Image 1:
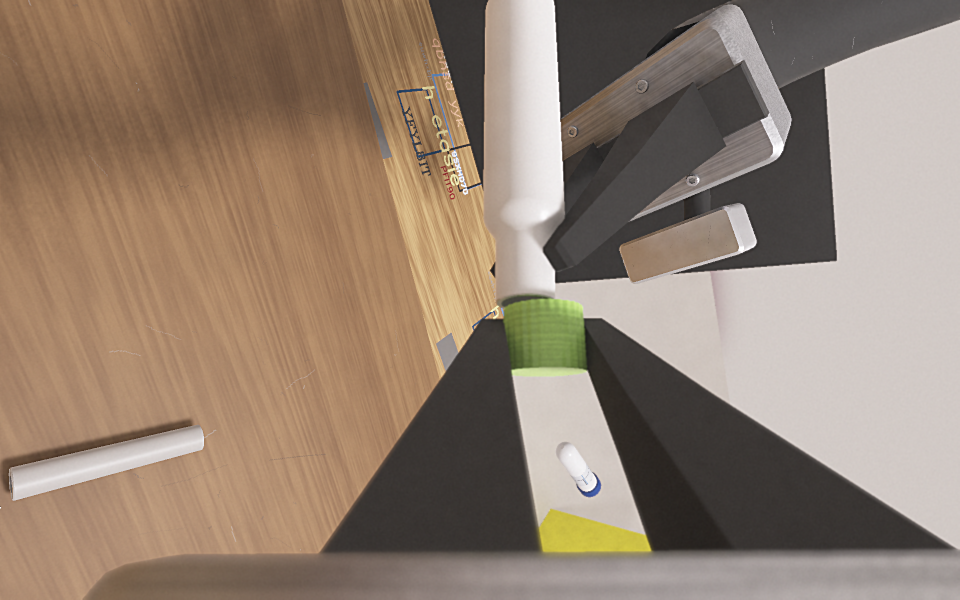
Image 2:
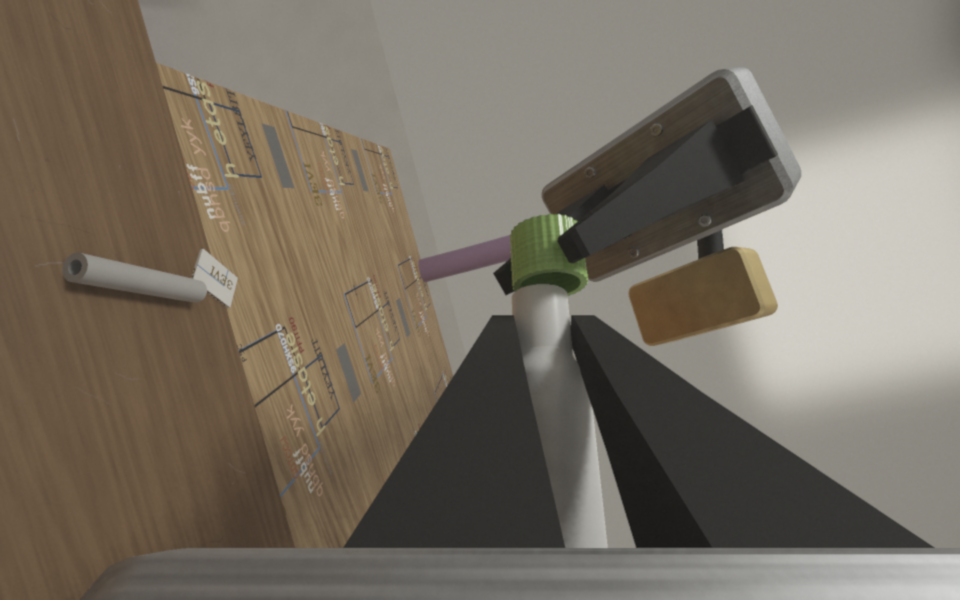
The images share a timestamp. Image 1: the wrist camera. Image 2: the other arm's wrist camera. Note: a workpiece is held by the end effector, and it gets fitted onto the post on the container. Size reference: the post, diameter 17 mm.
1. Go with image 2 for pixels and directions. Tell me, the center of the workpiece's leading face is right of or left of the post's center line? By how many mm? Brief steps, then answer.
Leading end at x=550, y=285, post at x=539, y=295
Gap along the axis ≈ 1.6 mm
Pushed straight on, it lands at x=550, y=290
Its miss has a component of 11.6 px right
Scale that way ≈ 3.35 px/mm
Offset = 11.6 / 3.35 = 3.5 mm
Answer: 3.5 mm right

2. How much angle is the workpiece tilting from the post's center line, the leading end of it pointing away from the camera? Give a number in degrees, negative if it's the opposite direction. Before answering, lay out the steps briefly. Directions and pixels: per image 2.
Leading end at x=550, y=285
10 mm back along its center line: x=547, y=255
If it were straight, that would be at x=547, y=256
The difference has a component of 0.6 px towards the camera
At about 1.62 px/mm, that's 0.6 / 1.62 = 0.4 mm
Its back end leans asin(0.4 / 10) = 2° that way, so its leading end points away from the camera
Answer: 2

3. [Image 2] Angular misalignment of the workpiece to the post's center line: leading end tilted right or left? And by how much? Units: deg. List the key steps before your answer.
Leading end at x=550, y=285
10 mm back along its center line: x=547, y=255
If it were straight, that would be at x=547, y=256
The difference has a component of 0.4 px left
At about 3.28 px/mm, that's 0.4 / 3.28 = 0.1 mm
Its back end leans asin(0.1 / 10) = 1° that way, so its leading end points right
Answer: 1 degree right

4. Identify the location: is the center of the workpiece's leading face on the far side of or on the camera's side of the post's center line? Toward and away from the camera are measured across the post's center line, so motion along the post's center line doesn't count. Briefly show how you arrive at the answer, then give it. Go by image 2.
Image 2: leading end at x=550, y=285, post at x=539, y=295
Image 1: leading end at x=542, y=309, post at x=525, y=303
Let g be the gap along the axis, d the offset away from image 2's camera, and s the offset to the right in image 2
s ≈ 3.5 mm
In image 2 it looks 2.9 mm out along the axis: 0.91 g - 0.42 d + 0.01 s = 2.9
In image 1 it looks 4.8 mm across the axis (right is positive): -0.59 d + 0.81 s = 4.8
Solving: g = 1.6 mm, d = -3.3 mm
Answer: camera's side
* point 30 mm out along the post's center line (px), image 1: x=527, y=411
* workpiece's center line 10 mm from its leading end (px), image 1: x=544, y=344
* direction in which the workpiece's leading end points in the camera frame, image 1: [-0.01, -0.96, 0.27]
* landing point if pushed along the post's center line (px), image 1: x=542, y=304
